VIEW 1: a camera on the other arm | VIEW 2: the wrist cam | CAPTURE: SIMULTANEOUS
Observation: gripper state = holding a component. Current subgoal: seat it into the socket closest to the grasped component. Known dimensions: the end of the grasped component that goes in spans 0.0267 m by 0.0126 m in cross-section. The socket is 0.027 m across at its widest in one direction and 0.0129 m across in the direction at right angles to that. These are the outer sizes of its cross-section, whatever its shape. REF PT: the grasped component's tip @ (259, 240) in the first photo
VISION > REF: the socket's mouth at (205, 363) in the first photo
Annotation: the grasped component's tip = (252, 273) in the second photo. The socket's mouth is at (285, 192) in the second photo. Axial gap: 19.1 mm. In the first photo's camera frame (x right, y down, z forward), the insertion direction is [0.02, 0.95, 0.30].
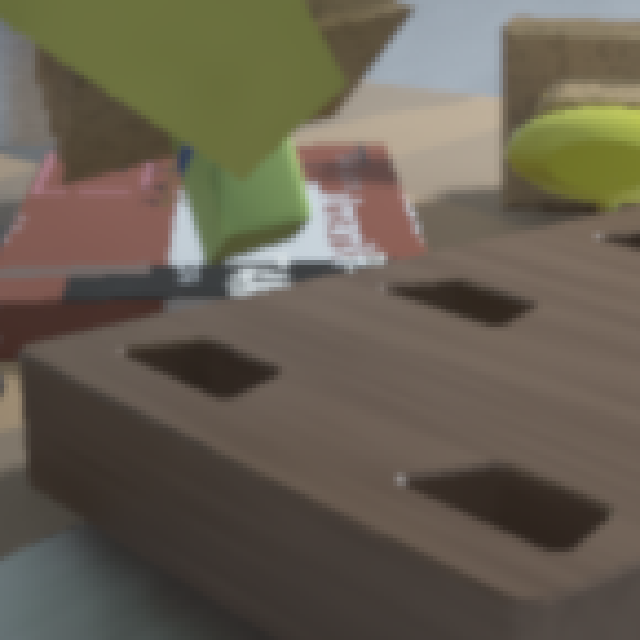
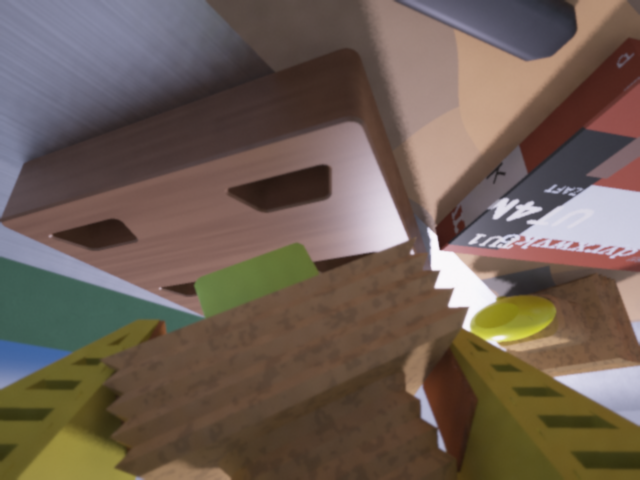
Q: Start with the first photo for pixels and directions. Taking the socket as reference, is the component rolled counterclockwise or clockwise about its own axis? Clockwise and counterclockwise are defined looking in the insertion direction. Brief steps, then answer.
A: Across its leading end, its midline runs from (216, 252) to (302, 229)
Matched to the socket, that would run from (222, 248) to (295, 233)
So it's rolled about 24° clockwise
Answer: Clockwise
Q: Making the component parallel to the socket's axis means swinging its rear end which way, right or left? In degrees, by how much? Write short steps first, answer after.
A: Leading end at (259, 240)
10 mm back along its center line: (239, 169)
If it were straight, that would be at (257, 167)
The difference has a component of 17.8 px left
At about 7.54 px/mm, that's 17.8 / 7.54 = 2.4 mm
Its rear end leans asin(2.4 / 10) = 14° that way, so its leading end points right
Answer: Right, 14°
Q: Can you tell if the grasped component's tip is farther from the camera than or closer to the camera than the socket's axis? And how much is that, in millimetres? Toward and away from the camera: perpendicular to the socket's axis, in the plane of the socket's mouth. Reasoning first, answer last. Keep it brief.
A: The first photo: leading end at (259, 240), socket at (205, 363)
The second photo: leading end at (252, 273), socket at (285, 192)
Let g be the gap along the axis, d the offset away from the first photo's camera, and s the offset to the right in the first photo
s ≈ 7.9 mm
In the first photo it looks 16.0 mm out along the axis: 0.95 g + 0.32 d - 0.01 s = 16.0
In the second photo it looks -7.2 mm across the axis (right is positive): 0.99 d - 0.13 s = -7.2
Solving: g = 19.0 mm, d = -6.2 mm
Answer: Closer, 6.2 mm
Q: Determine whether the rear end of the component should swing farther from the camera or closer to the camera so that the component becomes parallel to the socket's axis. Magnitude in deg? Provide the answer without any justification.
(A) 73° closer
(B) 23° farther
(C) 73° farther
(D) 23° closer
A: D
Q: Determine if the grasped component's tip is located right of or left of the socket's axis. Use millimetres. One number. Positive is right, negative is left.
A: 7.9
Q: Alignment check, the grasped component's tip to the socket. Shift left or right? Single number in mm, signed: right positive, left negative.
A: -7.9
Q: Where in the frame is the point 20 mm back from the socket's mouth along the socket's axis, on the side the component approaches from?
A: (200, 224)
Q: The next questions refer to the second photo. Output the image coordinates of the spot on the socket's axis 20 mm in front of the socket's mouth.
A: (282, 265)
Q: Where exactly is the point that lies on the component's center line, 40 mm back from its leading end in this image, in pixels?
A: (323, 438)
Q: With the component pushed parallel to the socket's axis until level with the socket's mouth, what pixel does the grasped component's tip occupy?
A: (257, 206)
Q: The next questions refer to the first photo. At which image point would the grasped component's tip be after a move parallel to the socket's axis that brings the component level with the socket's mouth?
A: (263, 376)
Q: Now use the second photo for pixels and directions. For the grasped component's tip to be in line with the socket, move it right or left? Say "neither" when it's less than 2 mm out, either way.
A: Right
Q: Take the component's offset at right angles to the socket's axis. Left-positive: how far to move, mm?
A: -6.9 mm
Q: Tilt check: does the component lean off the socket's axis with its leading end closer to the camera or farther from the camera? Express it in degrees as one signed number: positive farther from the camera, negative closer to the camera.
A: 13
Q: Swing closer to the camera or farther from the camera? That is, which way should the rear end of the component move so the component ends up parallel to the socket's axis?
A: Farther
